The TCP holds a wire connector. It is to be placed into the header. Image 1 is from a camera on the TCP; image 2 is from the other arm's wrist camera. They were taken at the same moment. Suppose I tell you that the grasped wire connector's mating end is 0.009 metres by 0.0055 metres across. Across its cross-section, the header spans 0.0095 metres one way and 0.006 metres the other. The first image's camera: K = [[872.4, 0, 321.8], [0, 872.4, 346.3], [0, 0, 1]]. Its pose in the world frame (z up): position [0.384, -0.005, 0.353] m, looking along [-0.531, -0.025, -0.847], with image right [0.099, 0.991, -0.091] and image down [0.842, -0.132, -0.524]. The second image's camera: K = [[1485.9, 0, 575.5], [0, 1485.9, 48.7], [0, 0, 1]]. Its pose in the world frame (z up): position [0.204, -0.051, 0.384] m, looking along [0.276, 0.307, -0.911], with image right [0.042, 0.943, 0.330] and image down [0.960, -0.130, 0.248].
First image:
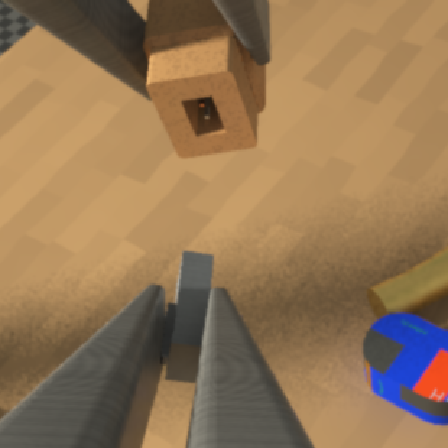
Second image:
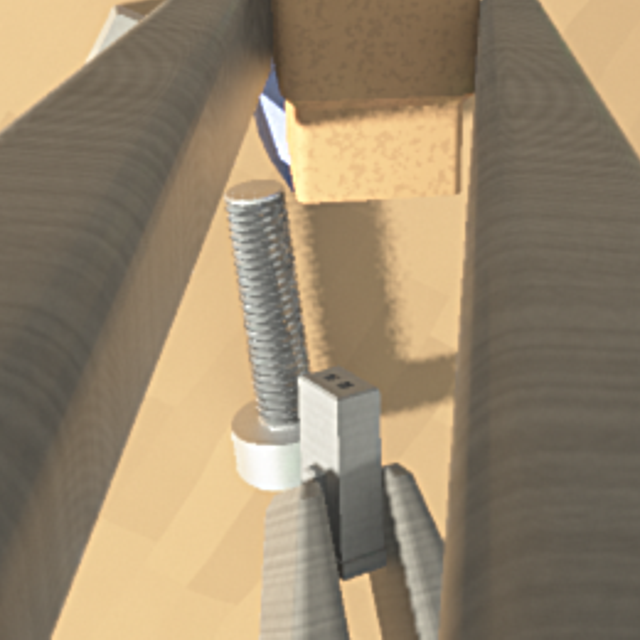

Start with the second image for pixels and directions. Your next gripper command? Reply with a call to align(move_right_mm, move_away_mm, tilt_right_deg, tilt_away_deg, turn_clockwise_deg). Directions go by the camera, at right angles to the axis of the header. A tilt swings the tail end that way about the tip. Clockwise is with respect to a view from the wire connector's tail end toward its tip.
align(3.5, -7.9, -2, 6, -24)
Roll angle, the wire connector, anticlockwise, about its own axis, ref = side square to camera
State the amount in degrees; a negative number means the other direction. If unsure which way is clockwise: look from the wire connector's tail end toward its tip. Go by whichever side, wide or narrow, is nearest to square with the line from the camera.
-29
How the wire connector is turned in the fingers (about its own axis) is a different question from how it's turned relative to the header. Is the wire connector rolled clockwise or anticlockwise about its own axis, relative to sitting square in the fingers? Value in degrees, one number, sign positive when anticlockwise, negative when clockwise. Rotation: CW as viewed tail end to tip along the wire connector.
-8
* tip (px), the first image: [195, 268]
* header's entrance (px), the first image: [203, 117]
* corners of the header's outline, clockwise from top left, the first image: [180, 100], [212, 96], [226, 132], [196, 137]
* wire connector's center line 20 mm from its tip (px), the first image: [186, 357]
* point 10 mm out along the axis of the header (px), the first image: [201, 156]
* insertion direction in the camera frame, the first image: [-0.02, -0.86, 0.52]
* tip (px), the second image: [338, 381]
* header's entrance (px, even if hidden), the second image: [370, 165]
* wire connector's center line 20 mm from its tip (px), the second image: [343, 544]
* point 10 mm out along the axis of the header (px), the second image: [370, 253]
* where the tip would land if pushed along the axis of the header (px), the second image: [337, 140]
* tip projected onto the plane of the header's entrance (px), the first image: [203, 149]
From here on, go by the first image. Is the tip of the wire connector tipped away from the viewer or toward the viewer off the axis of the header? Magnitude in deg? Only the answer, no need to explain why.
away, 6°
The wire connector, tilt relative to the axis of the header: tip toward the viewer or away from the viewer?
away
